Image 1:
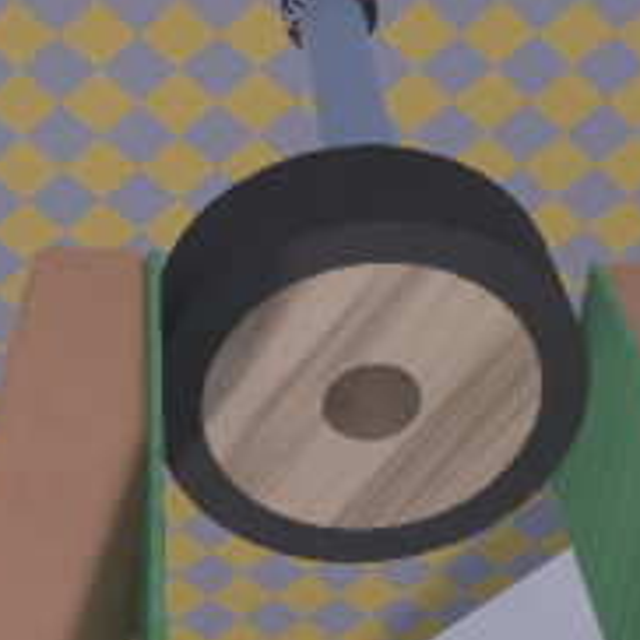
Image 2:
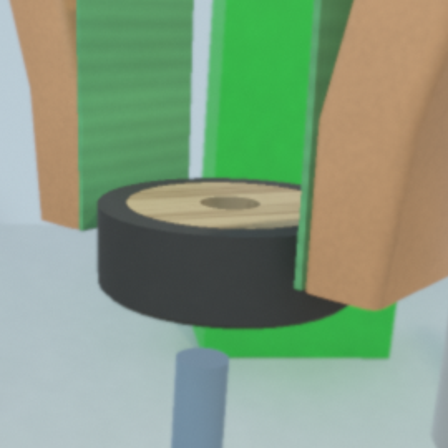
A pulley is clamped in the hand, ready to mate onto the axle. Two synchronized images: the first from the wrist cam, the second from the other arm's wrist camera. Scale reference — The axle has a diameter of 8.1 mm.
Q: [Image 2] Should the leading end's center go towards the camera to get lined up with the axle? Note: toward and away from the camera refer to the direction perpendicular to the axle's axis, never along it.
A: no
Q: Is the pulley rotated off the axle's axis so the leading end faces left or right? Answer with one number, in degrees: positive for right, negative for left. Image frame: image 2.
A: 2
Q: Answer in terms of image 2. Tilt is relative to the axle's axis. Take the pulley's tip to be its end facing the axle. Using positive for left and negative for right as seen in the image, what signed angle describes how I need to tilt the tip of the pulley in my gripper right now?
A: 2°
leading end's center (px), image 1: (353, 311)
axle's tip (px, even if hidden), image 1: (374, 228)
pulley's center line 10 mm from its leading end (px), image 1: (369, 386)
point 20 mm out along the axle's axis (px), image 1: (403, 369)
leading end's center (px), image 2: (226, 284)
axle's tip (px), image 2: (202, 358)
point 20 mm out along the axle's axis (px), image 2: (210, 229)
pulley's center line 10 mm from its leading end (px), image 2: (229, 216)
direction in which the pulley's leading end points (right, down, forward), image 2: [-0.02, 0.95, 0.30]
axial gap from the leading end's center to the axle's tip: 13 mm
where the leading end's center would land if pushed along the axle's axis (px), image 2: (220, 365)
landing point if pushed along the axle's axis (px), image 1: (339, 227)
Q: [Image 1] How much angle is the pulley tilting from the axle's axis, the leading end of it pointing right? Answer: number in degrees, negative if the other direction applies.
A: -1
